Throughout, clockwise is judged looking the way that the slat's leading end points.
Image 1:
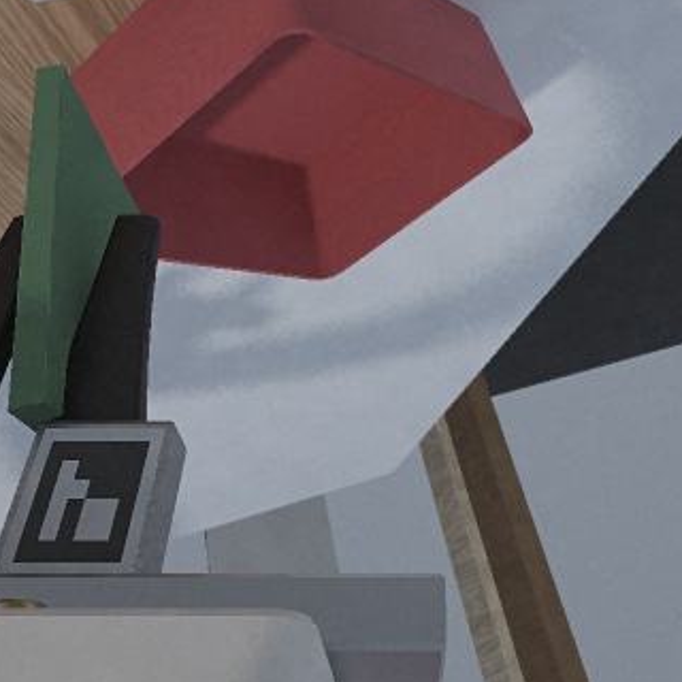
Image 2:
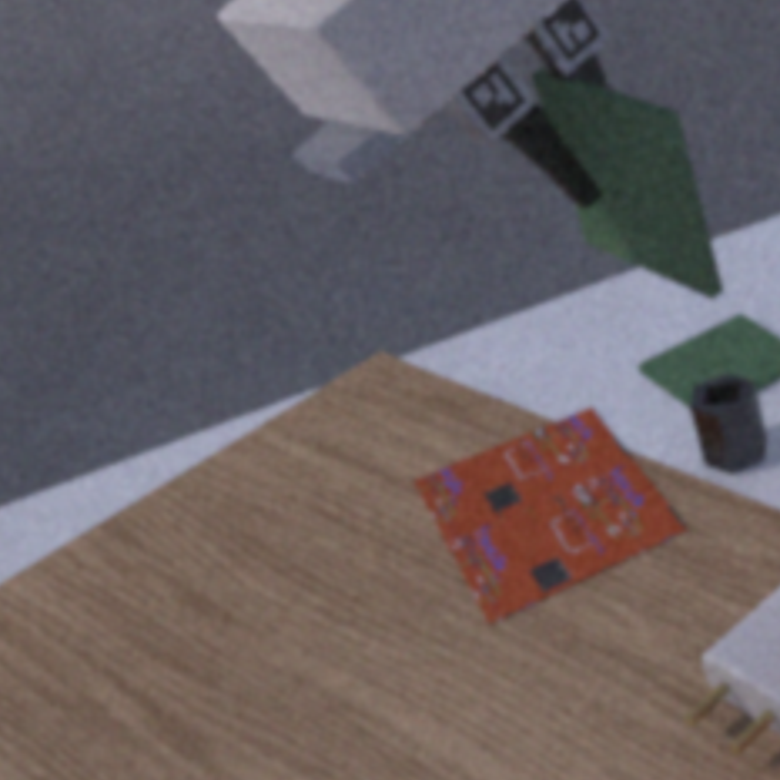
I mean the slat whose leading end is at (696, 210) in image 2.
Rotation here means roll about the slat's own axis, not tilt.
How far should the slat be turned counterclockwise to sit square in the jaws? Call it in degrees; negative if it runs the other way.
-15

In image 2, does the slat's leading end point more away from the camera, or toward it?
Toward
